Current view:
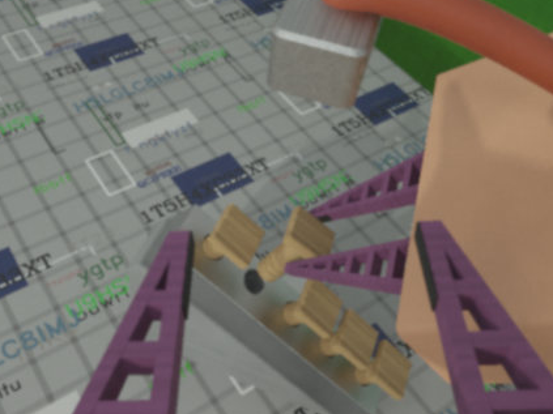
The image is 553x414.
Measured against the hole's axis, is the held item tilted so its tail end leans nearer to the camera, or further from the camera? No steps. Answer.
Further
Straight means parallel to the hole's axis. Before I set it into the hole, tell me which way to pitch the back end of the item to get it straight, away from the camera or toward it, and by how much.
Toward the camera by 6°
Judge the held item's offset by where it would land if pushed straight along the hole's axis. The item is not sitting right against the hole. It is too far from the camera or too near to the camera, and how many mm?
Too near to the camera, by 4.9 mm.
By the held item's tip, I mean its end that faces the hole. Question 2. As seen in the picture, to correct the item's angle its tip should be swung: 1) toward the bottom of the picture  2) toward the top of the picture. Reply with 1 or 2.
2
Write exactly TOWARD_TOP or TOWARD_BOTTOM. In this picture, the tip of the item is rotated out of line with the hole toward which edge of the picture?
TOWARD_BOTTOM
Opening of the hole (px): [254, 281]
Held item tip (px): [267, 271]
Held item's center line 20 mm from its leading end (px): [289, 253]
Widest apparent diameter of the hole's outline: 26 px
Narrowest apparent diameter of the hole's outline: 20 px
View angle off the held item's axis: 49°
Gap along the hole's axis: 19.3 mm
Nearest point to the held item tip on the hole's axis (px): [275, 274]
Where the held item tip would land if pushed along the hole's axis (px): [246, 278]
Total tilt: 15°
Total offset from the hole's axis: 5.8 mm
